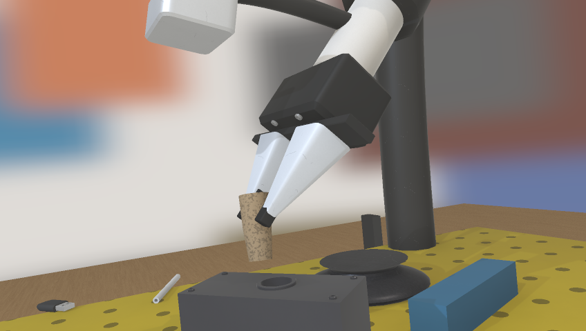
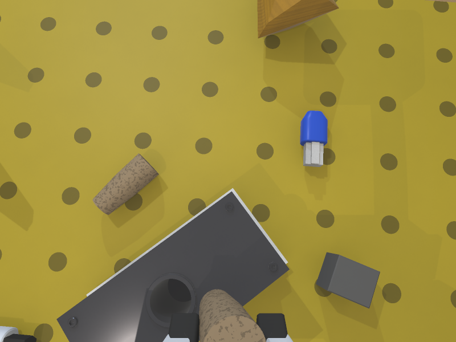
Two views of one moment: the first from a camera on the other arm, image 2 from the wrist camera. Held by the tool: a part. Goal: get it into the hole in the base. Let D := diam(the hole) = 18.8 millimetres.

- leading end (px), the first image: [260, 260]
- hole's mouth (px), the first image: [276, 281]
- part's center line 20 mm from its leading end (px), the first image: [257, 227]
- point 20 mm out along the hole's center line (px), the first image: [273, 247]
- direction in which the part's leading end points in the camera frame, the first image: [0.12, 0.98, -0.16]
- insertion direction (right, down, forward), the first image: [0.09, 1.00, 0.02]
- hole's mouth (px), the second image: [170, 300]
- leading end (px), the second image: [216, 306]
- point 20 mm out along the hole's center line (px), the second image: [160, 312]
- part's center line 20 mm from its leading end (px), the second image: [223, 324]
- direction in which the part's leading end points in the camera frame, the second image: [-0.17, 0.14, 0.98]
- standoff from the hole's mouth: 9.0 mm
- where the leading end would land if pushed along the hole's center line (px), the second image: [217, 301]
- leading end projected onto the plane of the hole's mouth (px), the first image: [262, 274]
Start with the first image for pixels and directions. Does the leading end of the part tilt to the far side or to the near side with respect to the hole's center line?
near side
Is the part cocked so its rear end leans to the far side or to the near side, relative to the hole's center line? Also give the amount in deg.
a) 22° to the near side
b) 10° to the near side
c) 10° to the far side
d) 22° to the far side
c
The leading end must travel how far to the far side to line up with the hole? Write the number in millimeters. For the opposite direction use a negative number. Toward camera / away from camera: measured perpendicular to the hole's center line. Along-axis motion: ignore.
-19.5
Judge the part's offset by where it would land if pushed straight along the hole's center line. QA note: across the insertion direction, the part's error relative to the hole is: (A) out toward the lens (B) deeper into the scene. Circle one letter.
B
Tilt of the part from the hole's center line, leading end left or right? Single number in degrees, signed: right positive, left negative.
1
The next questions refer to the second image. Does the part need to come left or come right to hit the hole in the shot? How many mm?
Left, 21.1 mm
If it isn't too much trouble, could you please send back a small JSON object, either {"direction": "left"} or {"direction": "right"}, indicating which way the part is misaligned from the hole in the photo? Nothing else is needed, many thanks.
{"direction": "right"}
